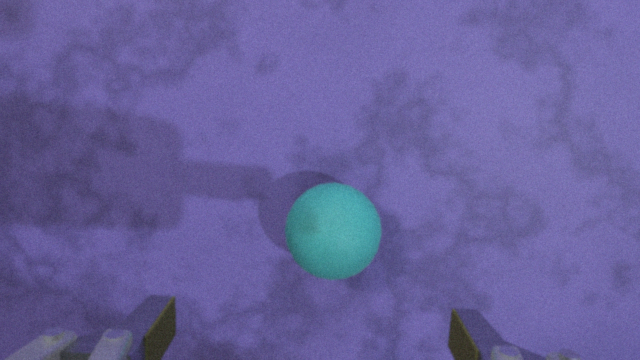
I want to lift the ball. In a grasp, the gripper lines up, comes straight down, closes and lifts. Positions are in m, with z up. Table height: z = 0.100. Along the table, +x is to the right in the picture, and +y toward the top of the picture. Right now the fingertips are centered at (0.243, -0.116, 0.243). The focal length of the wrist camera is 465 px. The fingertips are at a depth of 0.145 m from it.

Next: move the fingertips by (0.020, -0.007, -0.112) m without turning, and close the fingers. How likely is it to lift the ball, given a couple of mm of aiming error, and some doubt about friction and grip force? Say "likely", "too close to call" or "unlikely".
likely
